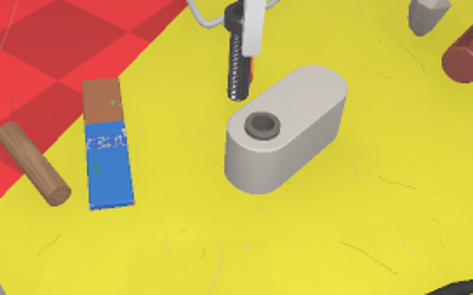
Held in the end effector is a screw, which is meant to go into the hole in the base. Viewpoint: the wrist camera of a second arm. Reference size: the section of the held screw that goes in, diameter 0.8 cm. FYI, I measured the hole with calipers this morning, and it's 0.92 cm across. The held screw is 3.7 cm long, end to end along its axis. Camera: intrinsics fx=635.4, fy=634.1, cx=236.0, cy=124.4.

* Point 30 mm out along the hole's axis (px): (270, 63)
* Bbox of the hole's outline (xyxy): [251, 115, 274, 131]

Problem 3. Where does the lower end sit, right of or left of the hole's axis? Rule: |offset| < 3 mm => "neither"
Left

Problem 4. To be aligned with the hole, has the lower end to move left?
No
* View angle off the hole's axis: 46.4°
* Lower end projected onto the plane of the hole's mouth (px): (235, 125)

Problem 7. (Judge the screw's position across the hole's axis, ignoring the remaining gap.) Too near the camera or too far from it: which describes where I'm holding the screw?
Too near the camera.

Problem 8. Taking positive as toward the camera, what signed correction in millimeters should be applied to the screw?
-3.1 mm

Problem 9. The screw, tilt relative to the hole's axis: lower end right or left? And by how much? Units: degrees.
Right, 0.9°
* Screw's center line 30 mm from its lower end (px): (241, 28)
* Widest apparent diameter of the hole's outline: 23 px
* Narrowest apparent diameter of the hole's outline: 16 px
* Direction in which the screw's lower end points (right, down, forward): [-0.05, 0.71, 0.70]
